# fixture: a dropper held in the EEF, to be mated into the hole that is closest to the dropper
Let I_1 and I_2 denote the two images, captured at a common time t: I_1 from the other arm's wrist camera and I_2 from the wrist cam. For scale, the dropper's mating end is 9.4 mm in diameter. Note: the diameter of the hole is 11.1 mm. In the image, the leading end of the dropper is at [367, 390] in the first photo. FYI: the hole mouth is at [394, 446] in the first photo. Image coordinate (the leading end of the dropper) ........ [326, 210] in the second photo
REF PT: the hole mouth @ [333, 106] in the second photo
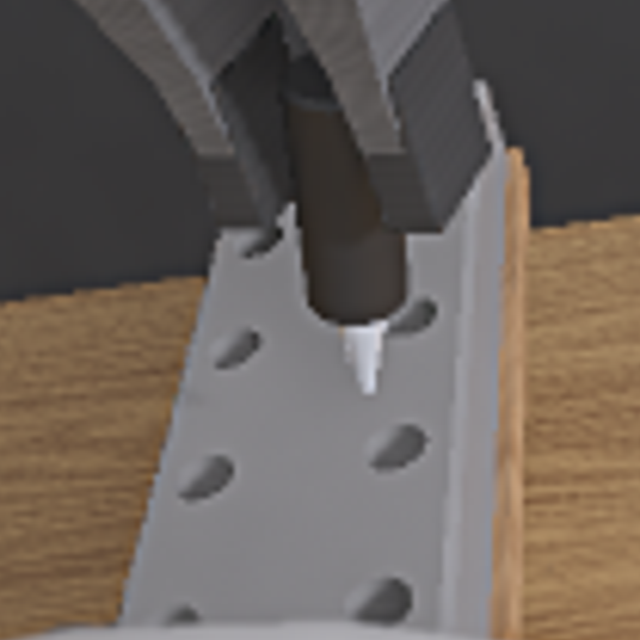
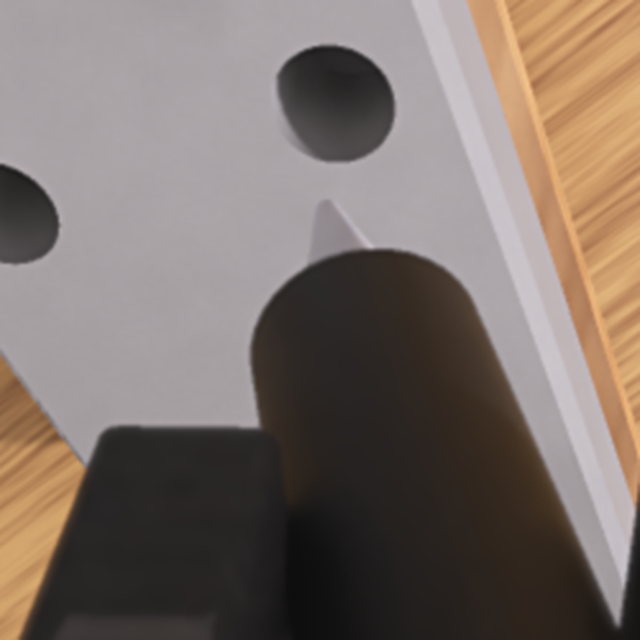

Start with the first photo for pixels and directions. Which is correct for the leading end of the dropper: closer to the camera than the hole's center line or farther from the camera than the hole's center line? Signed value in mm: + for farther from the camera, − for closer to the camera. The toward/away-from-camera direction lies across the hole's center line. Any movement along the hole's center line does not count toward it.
-2
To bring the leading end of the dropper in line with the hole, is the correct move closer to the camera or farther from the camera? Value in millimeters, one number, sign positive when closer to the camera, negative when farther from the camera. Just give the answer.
-2
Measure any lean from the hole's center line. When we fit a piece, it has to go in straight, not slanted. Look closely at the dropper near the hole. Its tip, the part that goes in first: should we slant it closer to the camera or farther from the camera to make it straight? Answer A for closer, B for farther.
A
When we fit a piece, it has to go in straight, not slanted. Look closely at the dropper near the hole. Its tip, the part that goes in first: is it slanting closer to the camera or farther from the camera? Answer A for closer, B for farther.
B
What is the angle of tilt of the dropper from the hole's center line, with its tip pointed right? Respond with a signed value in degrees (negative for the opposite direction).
-12
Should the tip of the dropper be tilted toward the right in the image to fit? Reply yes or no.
yes
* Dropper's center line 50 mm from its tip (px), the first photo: [342, 132]
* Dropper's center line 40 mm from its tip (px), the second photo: [424, 546]
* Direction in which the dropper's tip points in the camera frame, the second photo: [-0.22, -0.62, 0.75]
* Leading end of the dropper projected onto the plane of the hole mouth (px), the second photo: [342, 127]
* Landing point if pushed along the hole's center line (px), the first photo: [393, 455]
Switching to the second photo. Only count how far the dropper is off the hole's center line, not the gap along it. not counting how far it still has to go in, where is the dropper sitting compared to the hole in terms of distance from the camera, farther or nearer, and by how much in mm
farther, 2 mm
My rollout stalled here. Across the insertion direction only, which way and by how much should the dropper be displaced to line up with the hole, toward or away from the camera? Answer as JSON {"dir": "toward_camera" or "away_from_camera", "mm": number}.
{"dir": "toward_camera", "mm": 2}
